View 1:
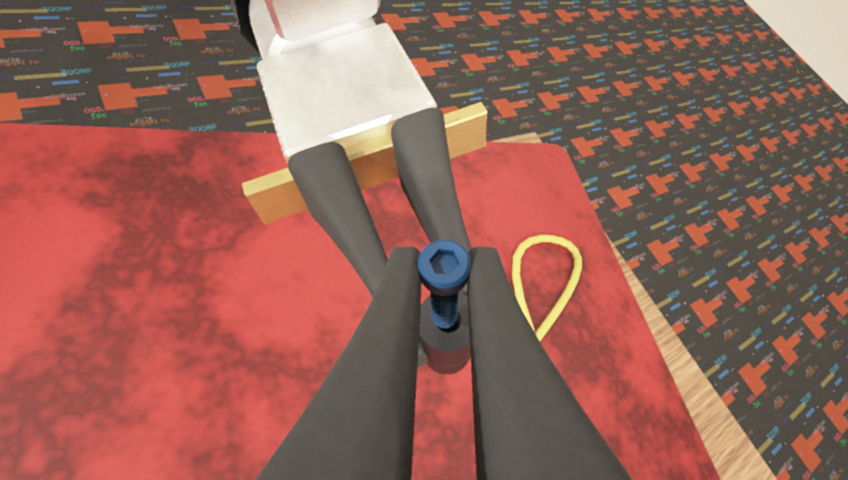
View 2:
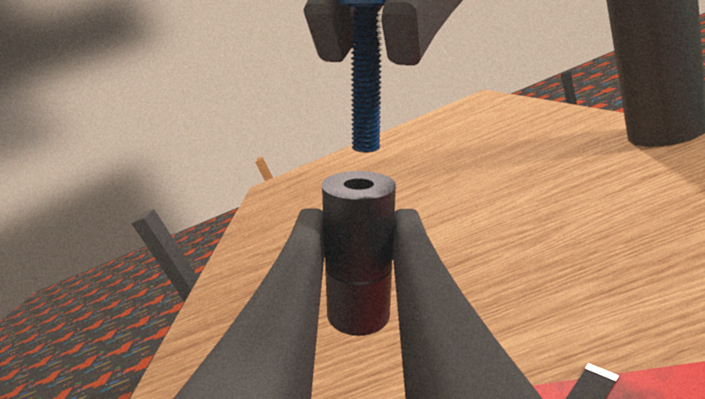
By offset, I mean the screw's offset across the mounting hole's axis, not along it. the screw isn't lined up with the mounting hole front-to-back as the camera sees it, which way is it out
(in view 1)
forward, toward the camera

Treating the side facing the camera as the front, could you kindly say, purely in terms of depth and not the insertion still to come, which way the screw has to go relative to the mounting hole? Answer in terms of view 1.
Toward the back

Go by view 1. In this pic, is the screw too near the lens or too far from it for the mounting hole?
Too near

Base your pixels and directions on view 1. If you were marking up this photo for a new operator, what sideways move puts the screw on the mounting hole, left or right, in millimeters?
Right, 1 mm

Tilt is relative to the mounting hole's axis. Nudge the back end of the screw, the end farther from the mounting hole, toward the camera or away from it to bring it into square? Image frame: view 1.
Toward the camera

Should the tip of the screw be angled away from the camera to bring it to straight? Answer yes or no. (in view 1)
yes
